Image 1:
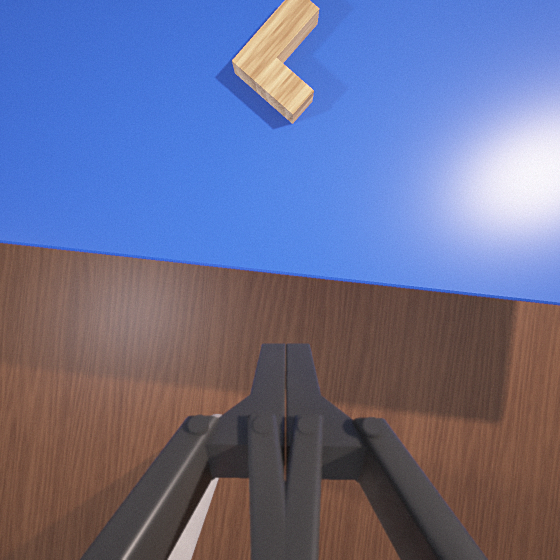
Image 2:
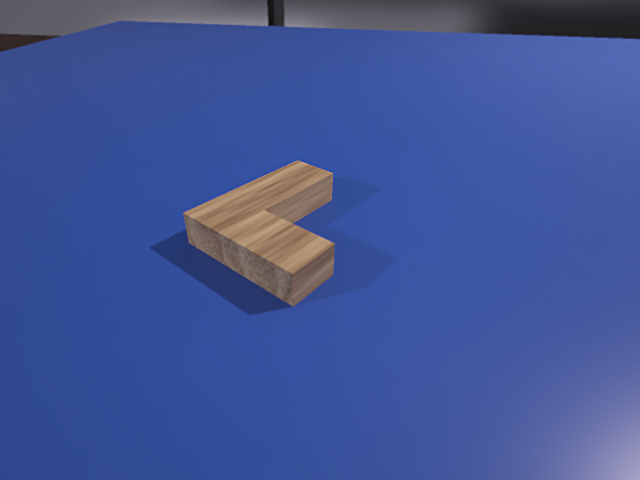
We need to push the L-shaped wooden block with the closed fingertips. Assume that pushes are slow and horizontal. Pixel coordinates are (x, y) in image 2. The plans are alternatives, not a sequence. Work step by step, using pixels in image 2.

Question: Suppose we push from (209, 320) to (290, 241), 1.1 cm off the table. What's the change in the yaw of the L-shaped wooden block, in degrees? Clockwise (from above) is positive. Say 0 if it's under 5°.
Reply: Center of mass: (269, 220)
Looking along the push, its line passes 1.9 cm right of the center of mass.
Pushing on the right turns it counterclockwise.
Answer: -23

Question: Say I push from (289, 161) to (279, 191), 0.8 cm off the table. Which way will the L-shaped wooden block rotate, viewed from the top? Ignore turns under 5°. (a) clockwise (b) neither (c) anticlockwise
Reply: Center of mass: (269, 220)
The line of the push goes through the center of mass.
The fingertip meets that side 56° from head-on, so it slides along it, and the force ends up left of the center of mass.
That turns it clockwise.
Answer: a

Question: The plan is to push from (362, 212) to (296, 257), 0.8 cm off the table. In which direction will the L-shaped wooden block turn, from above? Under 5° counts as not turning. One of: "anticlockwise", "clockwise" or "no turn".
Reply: Center of mass: (269, 220)
Looking along the push, its line passes 2.8 cm left of the center of mass.
Pushing on the left turns it clockwise.
Answer: clockwise

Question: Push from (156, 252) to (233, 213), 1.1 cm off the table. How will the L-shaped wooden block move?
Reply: Center of mass: (269, 220)
Looking along the push, its line passes 1.3 cm left of the center of mass.
Pushing on the left turns it clockwise.
Answer: It slides, and turns clockwise by about 20° (seen from above).

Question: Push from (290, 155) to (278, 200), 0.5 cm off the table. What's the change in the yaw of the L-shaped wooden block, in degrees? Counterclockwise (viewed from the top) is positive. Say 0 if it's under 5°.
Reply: Center of mass: (269, 220)
Looking along the push, its line passes 0.1 cm left of the center of mass.
The fingertip meets that side 54° from head-on, so it slides along it, and the force ends up left of the center of mass.
That turns it clockwise.
Answer: -9

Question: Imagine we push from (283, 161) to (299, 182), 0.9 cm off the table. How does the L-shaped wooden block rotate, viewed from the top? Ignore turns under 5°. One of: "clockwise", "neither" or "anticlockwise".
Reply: Center of mass: (269, 220)
Looking along the push, its line passes 2.6 cm left of the center of mass.
Pushing on the left turns it clockwise.
Answer: clockwise
